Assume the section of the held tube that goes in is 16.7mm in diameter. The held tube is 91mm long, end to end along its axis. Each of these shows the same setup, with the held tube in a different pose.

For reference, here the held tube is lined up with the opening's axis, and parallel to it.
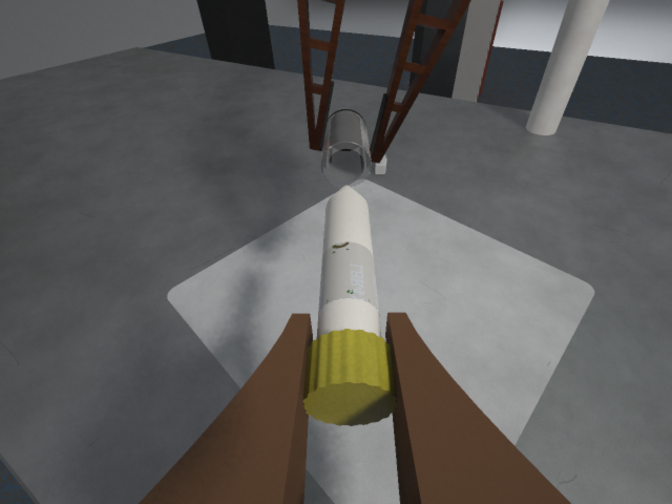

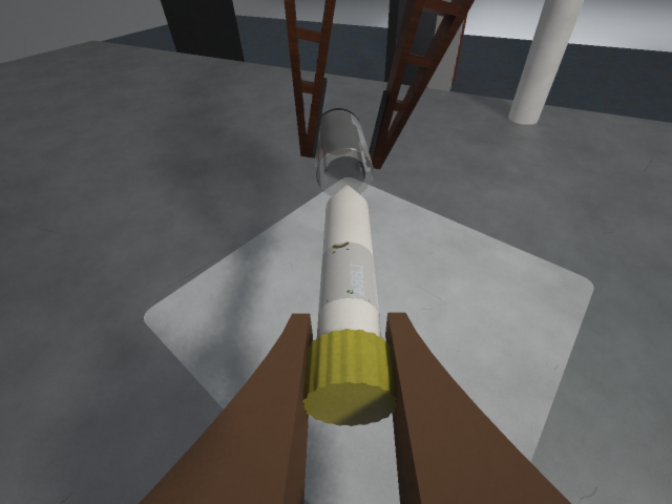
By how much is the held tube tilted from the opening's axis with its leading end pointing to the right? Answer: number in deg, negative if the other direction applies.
4

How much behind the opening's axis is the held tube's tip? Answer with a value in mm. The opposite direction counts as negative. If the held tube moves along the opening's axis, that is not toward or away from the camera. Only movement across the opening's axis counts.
6.5

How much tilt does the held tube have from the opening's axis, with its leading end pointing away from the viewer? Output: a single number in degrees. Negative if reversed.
2

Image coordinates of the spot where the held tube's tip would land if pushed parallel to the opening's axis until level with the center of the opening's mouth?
[346, 188]

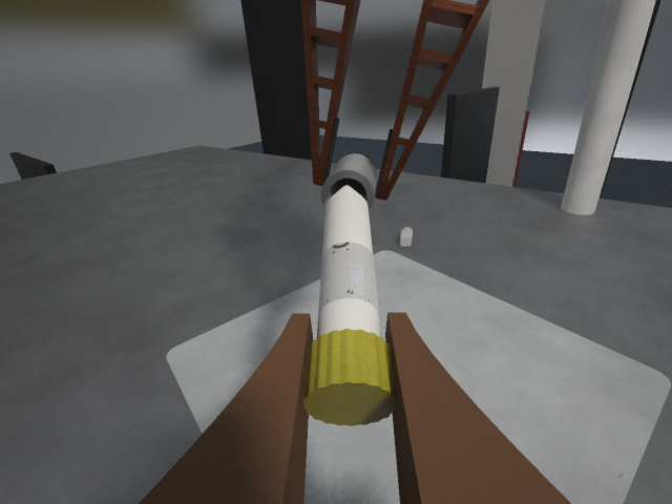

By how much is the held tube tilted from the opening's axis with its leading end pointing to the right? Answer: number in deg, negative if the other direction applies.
-11

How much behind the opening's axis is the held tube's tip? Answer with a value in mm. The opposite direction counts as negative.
-4.6

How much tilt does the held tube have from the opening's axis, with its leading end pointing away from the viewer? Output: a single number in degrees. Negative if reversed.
-13

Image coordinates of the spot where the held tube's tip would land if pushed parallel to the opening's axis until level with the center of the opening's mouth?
[347, 186]

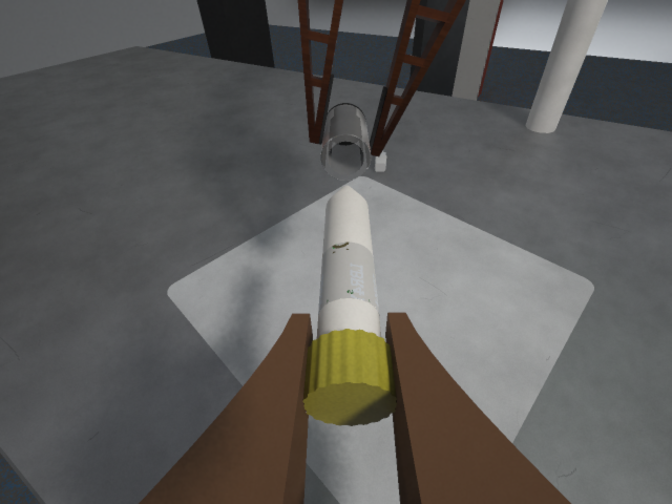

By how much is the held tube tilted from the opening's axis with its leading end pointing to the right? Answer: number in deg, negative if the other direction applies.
0

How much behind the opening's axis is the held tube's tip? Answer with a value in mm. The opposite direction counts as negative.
2.5

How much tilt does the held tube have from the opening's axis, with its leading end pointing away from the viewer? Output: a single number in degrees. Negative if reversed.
0

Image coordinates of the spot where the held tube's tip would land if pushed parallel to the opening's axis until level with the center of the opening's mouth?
[346, 163]

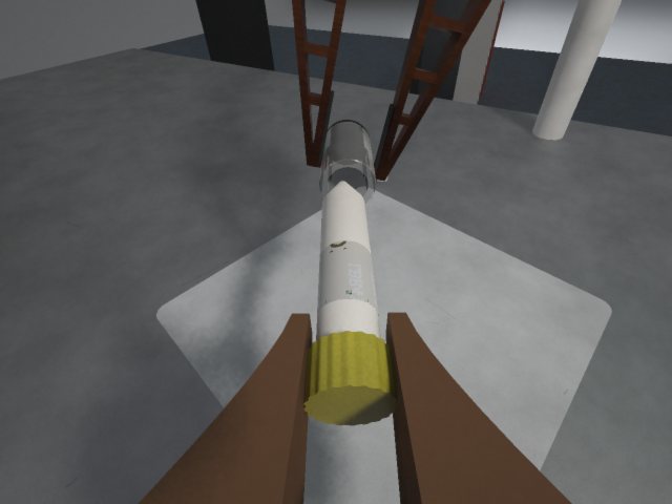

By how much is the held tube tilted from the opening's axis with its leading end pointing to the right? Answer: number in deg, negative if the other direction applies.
-1

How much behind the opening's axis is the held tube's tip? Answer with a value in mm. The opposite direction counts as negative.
-0.3

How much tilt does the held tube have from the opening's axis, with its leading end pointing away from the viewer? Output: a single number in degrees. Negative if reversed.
-2

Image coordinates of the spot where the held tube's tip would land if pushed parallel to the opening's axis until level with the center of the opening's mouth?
[342, 185]
